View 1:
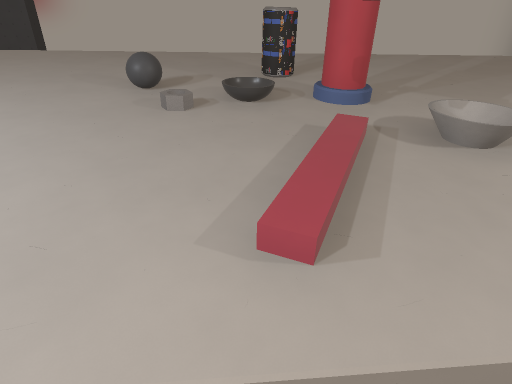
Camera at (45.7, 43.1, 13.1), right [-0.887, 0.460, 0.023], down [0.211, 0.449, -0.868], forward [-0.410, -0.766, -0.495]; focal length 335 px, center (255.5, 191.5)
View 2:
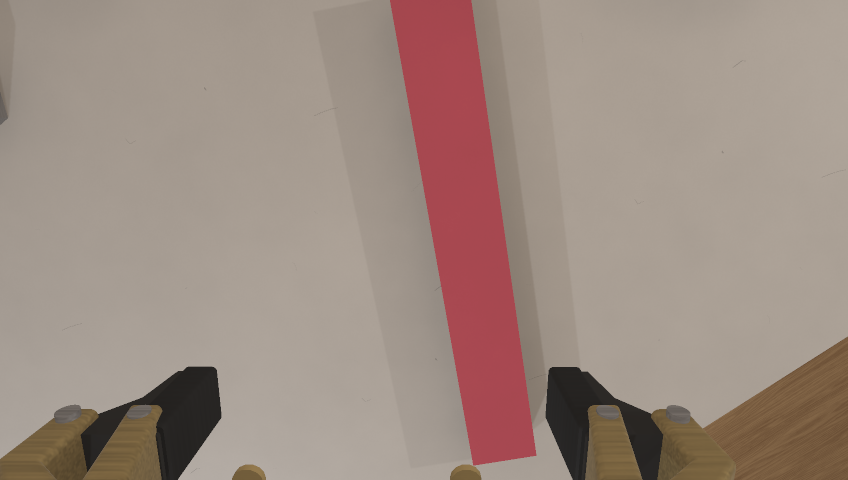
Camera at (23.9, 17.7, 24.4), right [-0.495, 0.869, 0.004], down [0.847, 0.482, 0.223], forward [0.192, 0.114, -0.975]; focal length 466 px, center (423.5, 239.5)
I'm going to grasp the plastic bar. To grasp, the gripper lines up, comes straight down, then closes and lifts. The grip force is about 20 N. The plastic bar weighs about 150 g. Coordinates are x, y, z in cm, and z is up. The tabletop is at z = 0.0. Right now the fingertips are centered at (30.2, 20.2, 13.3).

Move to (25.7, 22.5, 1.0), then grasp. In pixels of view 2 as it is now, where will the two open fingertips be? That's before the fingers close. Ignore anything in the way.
(400, 213) and (569, 214)

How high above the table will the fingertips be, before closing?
1.0 cm

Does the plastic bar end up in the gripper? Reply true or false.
true

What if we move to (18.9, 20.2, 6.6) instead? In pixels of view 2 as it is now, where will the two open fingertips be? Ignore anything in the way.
(428, 44) and (668, 45)
